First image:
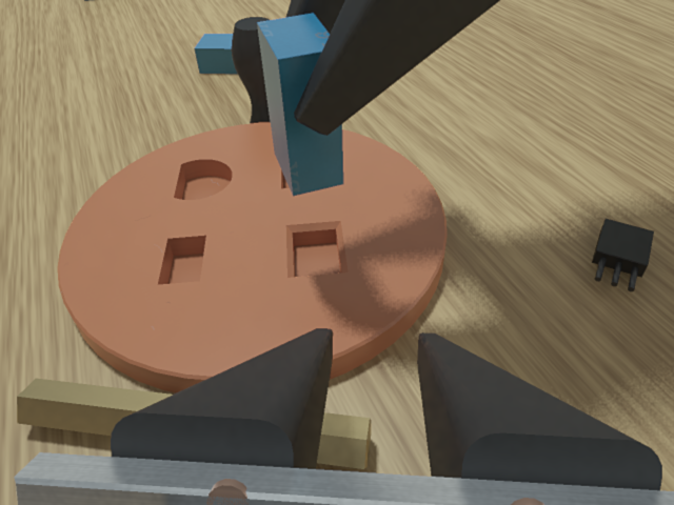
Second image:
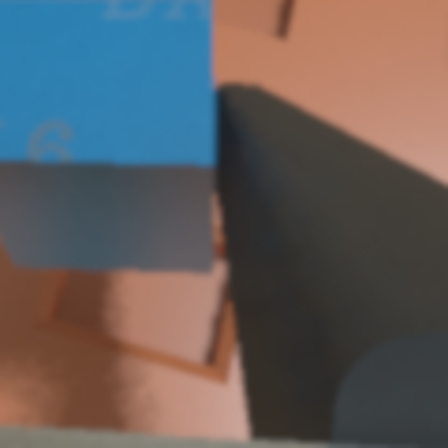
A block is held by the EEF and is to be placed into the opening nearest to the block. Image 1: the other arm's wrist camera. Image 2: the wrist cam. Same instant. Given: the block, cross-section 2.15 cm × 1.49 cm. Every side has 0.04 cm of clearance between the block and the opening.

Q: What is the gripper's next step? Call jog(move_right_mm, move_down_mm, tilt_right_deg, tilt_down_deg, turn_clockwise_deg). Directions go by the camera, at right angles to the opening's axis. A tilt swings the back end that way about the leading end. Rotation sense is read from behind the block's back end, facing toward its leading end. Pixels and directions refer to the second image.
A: jog(3.6, 1.4, 3, 1, 14)
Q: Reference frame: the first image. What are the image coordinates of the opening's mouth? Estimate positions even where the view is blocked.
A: [315, 247]
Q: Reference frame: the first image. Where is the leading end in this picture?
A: [307, 168]
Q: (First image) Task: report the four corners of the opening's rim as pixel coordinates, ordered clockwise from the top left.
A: [291, 228], [335, 224], [341, 268], [293, 272]
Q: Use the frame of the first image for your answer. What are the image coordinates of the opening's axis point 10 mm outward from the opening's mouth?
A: [313, 225]
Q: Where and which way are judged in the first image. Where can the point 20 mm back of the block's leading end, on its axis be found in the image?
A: [302, 108]
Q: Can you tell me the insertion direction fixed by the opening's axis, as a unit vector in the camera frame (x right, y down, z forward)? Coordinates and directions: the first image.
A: [0.04, 0.74, 0.67]
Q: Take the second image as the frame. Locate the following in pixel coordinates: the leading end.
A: [114, 202]
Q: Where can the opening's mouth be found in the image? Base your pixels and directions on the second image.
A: [145, 280]
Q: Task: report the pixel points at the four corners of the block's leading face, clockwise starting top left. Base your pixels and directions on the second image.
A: [22, 135], [211, 139], [213, 274], [15, 267]
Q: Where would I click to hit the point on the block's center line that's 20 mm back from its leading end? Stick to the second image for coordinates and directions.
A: [102, 148]
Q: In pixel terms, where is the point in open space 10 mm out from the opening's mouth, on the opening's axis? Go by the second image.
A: [146, 264]
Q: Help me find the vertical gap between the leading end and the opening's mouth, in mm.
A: 35.3 mm
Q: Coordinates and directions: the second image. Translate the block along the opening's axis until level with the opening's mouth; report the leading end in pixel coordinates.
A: [118, 269]
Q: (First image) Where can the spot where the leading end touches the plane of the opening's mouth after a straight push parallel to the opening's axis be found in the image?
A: [315, 255]
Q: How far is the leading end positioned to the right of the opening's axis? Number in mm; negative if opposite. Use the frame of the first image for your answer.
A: -0.3
